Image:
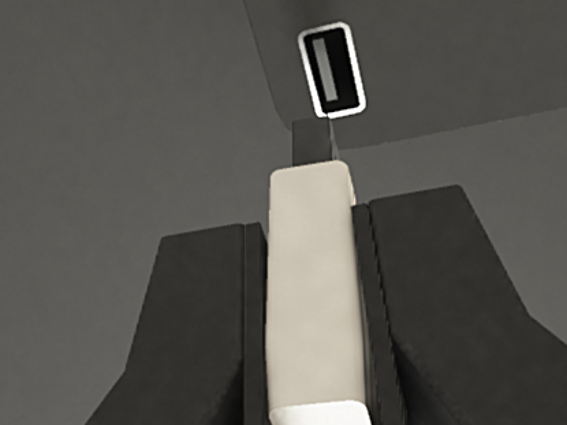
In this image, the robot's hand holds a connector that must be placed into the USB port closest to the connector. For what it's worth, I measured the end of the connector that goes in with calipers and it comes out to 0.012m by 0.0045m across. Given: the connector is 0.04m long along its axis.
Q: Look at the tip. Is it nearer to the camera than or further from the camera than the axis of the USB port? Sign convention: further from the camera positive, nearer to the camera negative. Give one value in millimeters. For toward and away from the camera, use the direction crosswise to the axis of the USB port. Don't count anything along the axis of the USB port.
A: 4.9
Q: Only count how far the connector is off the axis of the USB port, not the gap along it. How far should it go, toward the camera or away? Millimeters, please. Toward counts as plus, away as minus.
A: +4.9 mm
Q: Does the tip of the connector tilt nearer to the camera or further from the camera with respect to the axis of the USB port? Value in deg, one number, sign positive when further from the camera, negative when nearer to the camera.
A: 0
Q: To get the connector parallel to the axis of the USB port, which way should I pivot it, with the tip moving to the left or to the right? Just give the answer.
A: Left
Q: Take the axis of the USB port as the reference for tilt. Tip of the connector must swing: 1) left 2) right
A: 1
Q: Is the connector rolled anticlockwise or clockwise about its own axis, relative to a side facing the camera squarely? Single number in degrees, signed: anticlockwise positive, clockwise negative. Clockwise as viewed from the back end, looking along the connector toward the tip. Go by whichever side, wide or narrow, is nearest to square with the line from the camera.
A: 9
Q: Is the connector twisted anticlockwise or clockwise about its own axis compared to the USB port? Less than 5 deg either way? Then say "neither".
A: neither
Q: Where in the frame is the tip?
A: (320, 154)
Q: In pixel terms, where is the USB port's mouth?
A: (332, 72)
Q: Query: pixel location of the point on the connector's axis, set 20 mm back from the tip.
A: (325, 278)
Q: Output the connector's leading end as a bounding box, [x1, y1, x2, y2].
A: [291, 113, 346, 192]
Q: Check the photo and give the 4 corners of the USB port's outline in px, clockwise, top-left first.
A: (301, 35), (343, 25), (361, 107), (322, 115)
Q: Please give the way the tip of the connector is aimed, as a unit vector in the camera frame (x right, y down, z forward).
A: [0.07, -0.64, 0.77]
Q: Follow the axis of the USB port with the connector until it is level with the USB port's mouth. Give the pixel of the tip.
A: (314, 106)
